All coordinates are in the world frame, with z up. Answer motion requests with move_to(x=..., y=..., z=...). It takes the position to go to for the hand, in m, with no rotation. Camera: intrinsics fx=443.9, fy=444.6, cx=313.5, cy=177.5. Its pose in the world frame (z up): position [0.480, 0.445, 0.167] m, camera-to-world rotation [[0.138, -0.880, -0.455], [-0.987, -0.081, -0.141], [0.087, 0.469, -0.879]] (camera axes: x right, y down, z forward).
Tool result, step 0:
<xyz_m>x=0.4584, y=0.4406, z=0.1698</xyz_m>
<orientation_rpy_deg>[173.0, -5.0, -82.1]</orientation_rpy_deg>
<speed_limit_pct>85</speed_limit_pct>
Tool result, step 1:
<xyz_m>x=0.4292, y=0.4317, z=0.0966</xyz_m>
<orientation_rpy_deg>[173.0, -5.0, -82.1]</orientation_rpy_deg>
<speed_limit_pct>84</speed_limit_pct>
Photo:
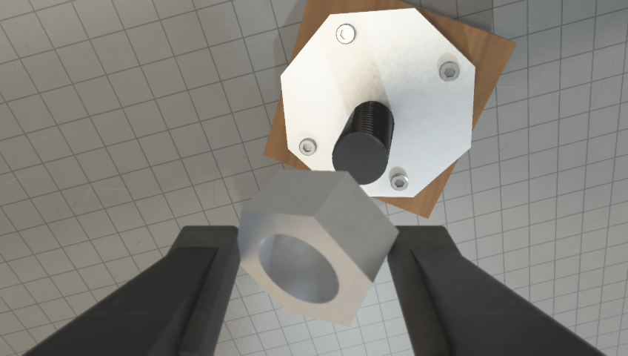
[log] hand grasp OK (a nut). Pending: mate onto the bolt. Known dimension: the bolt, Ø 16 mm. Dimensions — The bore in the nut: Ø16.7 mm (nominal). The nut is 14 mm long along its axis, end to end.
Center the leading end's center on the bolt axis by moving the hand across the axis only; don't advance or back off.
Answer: move_to(x=0.4299, y=0.4302, z=0.0971)

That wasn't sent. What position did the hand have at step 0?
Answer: x=0.4584, y=0.4406, z=0.1698

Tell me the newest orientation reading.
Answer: [173.0, -5.0, -82.1]
